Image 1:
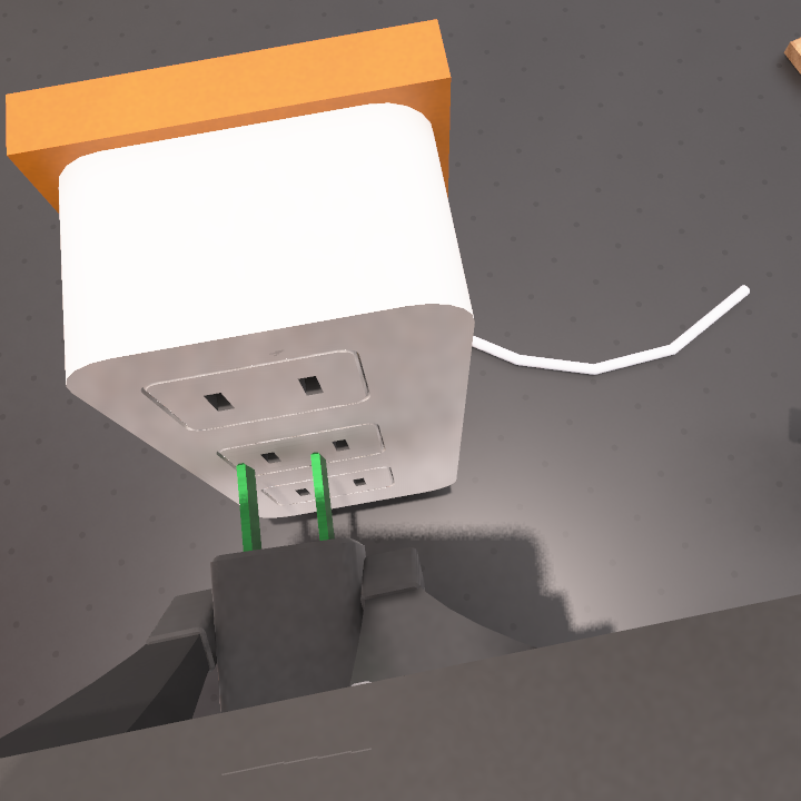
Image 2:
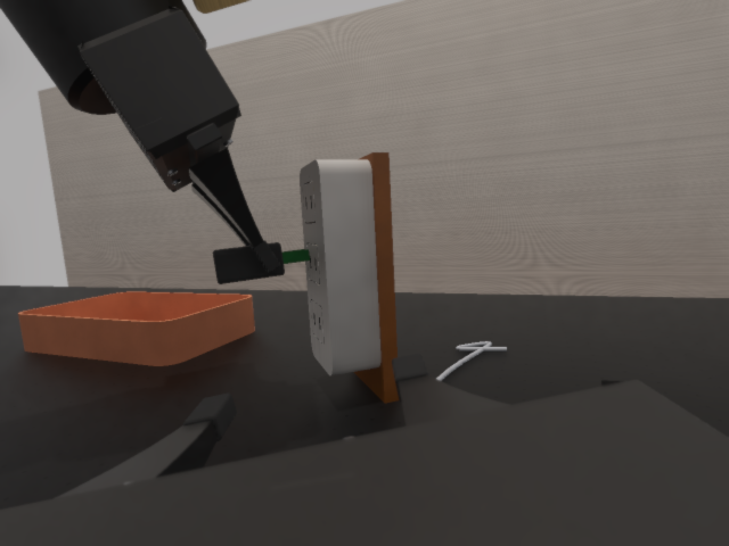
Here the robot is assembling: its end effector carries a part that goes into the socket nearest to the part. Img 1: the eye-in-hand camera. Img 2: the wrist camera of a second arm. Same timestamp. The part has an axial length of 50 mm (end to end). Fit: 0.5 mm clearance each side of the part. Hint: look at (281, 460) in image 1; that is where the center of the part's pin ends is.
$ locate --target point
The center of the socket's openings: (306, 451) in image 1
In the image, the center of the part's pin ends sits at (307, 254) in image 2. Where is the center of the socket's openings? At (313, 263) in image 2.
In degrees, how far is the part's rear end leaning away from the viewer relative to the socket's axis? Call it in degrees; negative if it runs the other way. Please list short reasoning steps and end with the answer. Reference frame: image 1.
If it were straight, the part would be seen about 75° from end-on
It's seen about 79° from end-on
Its rear end leans 79 - 75 = 4° away from the viewer, so its leading end points toward the viewer
Final answer: 4
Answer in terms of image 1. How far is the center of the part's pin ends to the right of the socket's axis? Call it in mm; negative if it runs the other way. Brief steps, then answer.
Leading end at (281, 460), socket at (306, 451)
Gap along the axis ≈ 2.1 mm
Pushed straight in, it lands at (280, 448)
Its miss has a component of 25.2 px to the left
Scale that way ≈ 5.75 px/mm
Offset = 25.2 / 5.75 = 4.4 mm
Final answer: -4.4
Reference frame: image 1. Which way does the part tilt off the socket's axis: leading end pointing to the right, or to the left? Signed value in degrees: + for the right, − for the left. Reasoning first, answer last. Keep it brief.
Leading end at (281, 460)
30 mm back along its center line: (299, 641)
If it were straight, that would be at (304, 640)
The difference has a component of 5.5 px to the left
At about 6.3 px/mm, that's 5.5 / 6.3 = 0.9 mm
Its rear end leans asin(0.9 / 30) = 2° that way, so its leading end points to the right
Final answer: 2
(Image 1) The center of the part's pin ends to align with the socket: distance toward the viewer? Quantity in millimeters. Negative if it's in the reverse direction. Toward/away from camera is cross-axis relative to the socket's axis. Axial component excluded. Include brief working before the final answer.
Image 1: leading end at (281, 460), socket at (306, 451)
Image 2: leading end at (307, 254), socket at (313, 263)
Let g be the gap along the axis, d the offset away from image 1's camera, and s the offset to the right in image 1
s ≈ -4.4 mm
In image 1 it looks 0.9 mm out along the axis: 0.97 g + 0.26 d = 0.9
In image 2 it looks -5.2 mm across the axis (down is positive): 0.97 d + 0.24 s = -5.2
Solving: g = 2.1 mm, d = -4.3 mm
Final answer: -4.3
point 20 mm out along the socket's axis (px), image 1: (321, 563)
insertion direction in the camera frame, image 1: [-0.17, -0.94, 0.30]
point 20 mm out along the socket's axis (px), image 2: (277, 266)
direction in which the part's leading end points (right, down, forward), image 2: [0.94, -0.15, 0.30]
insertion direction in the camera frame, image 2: [0.93, -0.10, 0.34]
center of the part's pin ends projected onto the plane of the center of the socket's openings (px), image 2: (310, 254)
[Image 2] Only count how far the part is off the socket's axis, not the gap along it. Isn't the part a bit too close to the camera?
No
